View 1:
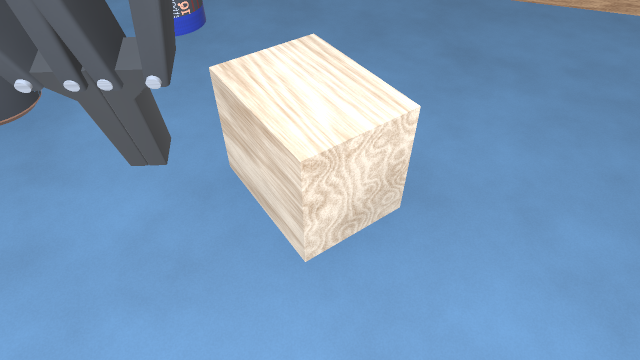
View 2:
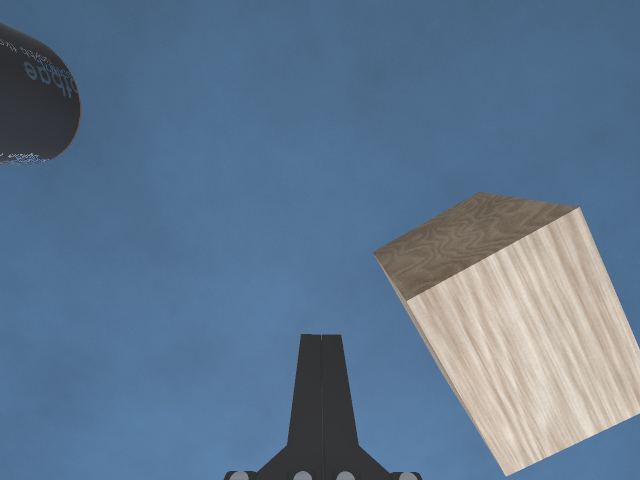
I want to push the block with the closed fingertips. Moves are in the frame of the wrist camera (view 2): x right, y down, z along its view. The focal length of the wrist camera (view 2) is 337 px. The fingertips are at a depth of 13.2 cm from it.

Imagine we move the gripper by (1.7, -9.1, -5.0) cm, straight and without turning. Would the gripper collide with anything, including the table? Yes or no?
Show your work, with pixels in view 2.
Path of the gripper's tip: (320, 348) to (390, 40)
Height above the table: 3.8 cm to 6.9 cm
Nothing is in the way.
Answer: No

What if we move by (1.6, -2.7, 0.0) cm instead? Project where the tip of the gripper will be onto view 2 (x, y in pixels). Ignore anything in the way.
(361, 279)
